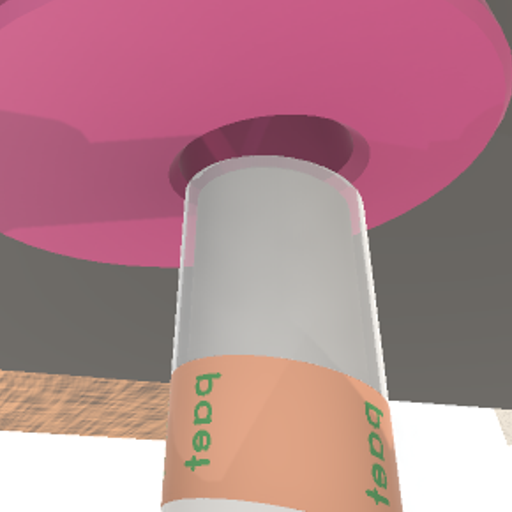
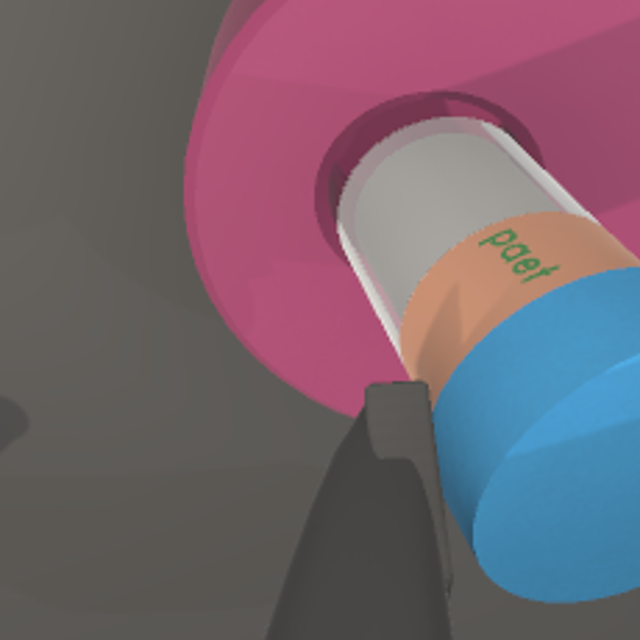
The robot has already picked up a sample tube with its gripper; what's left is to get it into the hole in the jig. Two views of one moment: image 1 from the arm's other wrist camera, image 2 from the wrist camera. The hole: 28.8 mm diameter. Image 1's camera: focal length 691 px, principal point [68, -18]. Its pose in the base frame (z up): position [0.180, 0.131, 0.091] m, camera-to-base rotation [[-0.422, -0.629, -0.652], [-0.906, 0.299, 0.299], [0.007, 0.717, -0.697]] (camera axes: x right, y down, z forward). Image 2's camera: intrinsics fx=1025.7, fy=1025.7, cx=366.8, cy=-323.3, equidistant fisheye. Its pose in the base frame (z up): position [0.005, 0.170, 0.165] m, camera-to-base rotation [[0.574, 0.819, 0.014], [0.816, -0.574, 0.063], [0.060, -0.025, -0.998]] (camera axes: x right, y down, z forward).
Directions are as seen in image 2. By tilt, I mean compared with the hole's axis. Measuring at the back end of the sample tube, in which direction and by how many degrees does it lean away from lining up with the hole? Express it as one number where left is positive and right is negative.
-11.1°
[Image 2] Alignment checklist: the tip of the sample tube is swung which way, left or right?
left
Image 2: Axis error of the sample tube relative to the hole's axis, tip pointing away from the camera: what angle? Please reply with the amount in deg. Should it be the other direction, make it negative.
-3.3
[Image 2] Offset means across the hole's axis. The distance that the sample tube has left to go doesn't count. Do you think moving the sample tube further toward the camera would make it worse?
Yes
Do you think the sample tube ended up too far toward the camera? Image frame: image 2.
Yes
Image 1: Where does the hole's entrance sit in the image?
[267, 169]
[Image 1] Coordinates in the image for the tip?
[271, 199]
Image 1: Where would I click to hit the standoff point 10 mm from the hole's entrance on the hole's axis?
[280, 227]
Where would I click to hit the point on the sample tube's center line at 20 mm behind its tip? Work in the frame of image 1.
[274, 325]
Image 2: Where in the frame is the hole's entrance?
[431, 195]
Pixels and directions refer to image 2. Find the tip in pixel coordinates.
[435, 204]
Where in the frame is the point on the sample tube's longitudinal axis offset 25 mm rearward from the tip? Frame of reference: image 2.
[504, 297]
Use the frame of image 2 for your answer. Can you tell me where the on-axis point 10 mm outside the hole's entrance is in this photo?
[440, 229]
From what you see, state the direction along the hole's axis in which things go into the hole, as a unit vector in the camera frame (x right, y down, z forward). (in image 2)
[-0.06, 0.02, 1.00]
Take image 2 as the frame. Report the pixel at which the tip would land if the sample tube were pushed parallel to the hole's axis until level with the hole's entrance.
[431, 188]
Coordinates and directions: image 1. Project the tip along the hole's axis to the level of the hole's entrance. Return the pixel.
[265, 172]
